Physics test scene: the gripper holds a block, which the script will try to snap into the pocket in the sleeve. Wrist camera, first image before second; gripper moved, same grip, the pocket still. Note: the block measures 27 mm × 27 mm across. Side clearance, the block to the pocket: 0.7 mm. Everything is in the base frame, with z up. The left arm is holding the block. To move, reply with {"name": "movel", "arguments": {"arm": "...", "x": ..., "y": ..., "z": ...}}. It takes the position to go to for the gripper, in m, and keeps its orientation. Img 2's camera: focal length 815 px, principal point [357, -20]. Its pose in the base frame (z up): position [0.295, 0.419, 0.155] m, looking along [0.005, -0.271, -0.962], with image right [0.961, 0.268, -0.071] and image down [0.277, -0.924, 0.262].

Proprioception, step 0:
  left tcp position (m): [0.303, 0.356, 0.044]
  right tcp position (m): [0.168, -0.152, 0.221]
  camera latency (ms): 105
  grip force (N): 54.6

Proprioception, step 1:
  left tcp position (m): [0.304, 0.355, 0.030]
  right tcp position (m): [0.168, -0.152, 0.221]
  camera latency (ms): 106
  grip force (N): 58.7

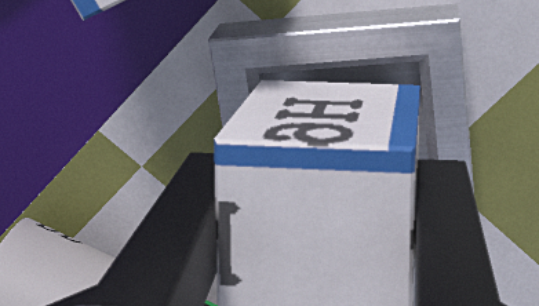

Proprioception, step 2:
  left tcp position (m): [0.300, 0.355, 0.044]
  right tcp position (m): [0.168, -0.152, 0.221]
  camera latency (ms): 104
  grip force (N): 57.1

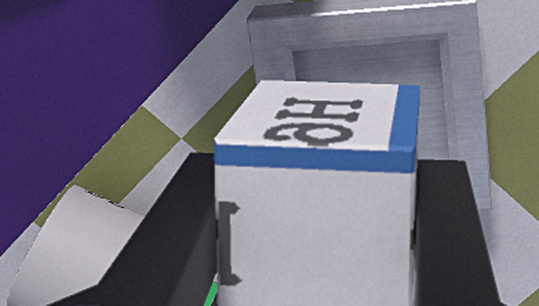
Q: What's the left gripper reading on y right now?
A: 0.355 m
